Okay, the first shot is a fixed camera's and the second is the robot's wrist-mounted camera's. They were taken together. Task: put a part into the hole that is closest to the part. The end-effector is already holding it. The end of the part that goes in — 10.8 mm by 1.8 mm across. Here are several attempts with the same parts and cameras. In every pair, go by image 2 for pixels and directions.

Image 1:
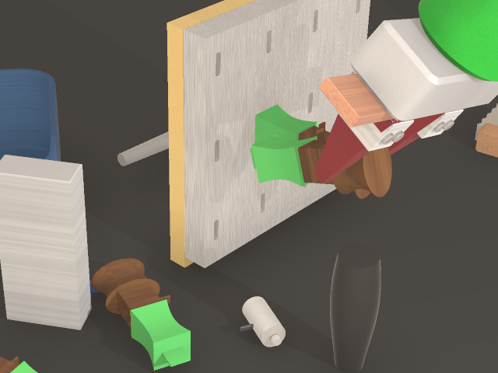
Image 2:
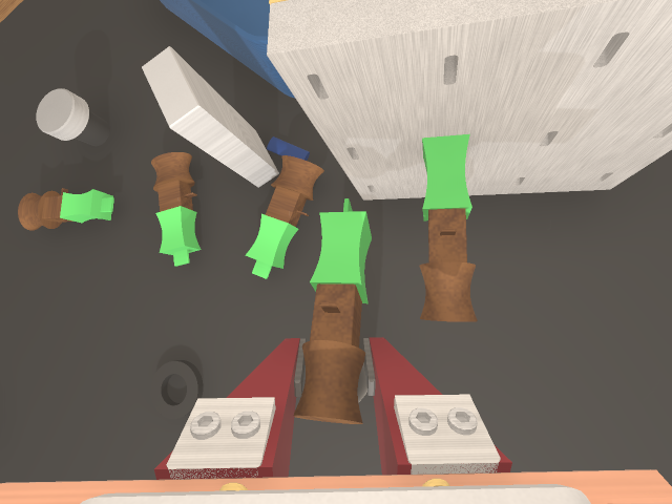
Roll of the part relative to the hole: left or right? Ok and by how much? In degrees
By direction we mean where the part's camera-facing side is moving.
right, 3°
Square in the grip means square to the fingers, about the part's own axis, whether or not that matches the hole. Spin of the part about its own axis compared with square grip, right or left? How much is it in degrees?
left, 11°
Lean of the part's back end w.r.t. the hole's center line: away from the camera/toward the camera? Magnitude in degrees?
toward, 19°
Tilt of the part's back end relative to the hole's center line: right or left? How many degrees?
left, 3°

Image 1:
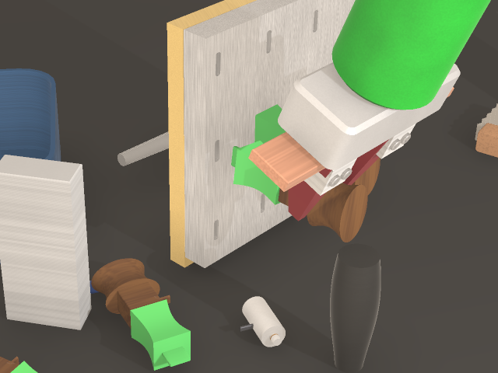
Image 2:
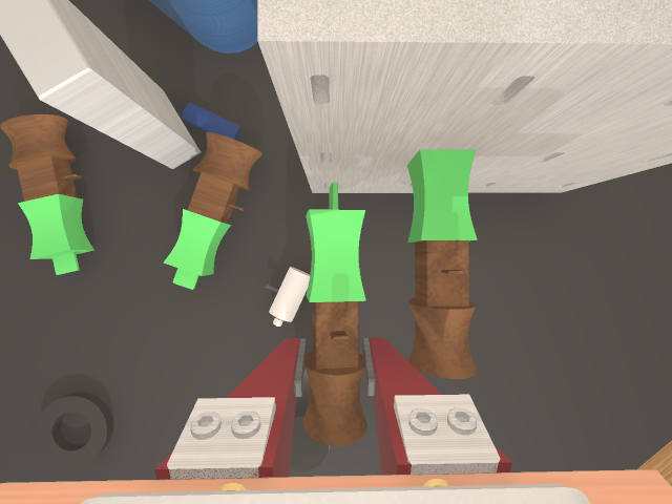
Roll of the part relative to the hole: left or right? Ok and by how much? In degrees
right, 7°
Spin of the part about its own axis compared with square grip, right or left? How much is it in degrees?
right, 7°
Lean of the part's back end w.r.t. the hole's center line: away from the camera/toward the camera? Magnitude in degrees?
0°
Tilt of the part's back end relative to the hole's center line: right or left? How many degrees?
0°

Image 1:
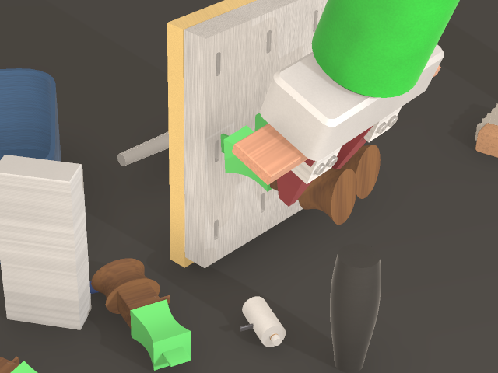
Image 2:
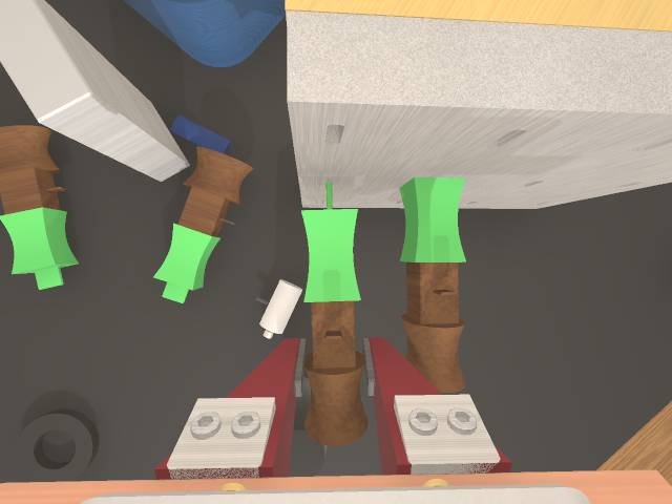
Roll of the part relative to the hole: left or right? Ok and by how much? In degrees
left, 4°
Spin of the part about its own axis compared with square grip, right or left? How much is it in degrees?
0°
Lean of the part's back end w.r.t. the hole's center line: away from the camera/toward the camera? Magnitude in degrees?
0°
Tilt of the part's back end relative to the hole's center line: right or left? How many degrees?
right, 1°

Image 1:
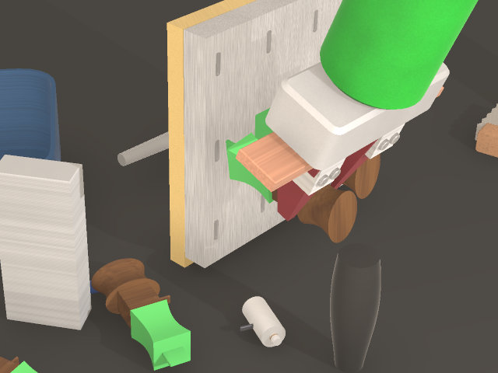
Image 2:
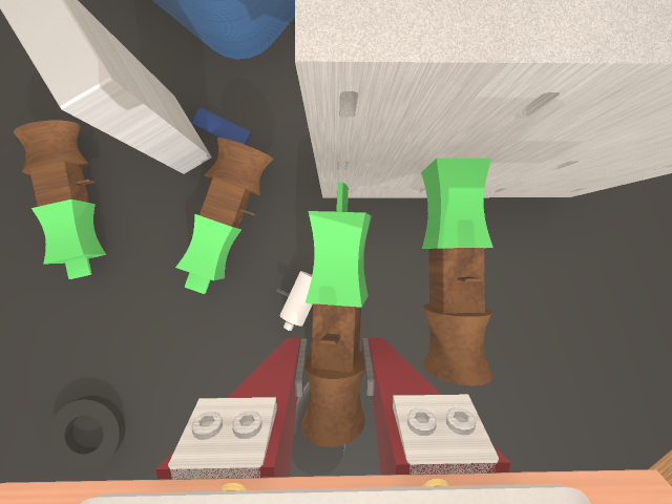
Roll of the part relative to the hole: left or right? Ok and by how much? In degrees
left, 11°
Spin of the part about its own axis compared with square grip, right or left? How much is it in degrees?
left, 11°
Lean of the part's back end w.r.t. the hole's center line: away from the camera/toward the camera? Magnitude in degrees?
away, 3°
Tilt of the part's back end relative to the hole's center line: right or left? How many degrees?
left, 3°

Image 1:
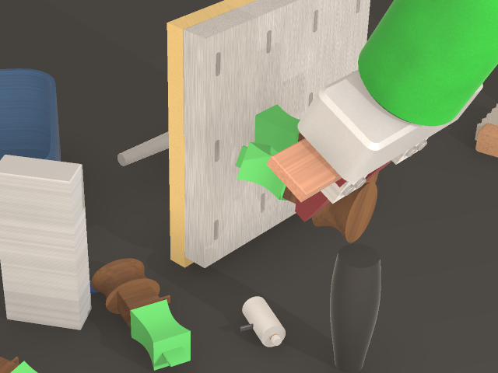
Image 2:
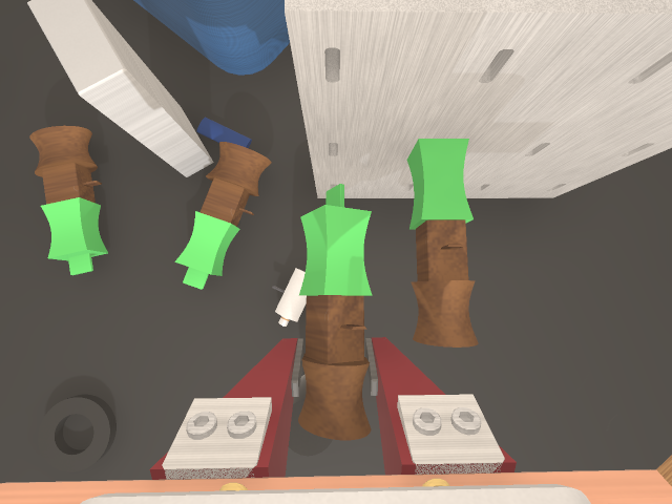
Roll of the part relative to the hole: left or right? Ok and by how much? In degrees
right, 28°
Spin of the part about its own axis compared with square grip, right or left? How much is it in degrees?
right, 28°
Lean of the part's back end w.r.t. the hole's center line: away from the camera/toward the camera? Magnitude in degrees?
toward, 1°
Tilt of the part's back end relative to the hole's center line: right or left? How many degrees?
left, 1°

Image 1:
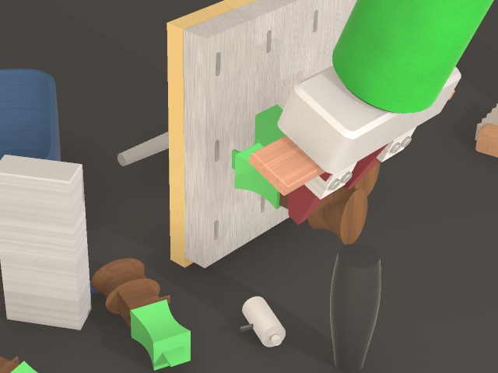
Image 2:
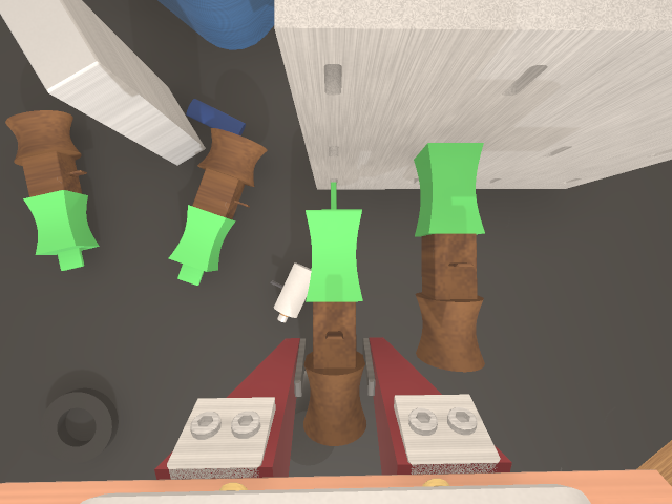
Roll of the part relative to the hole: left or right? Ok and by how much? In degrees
0°
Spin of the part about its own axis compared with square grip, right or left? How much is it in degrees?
0°
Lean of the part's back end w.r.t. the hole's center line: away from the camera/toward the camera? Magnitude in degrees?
0°
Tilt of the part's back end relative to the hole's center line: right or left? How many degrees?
0°
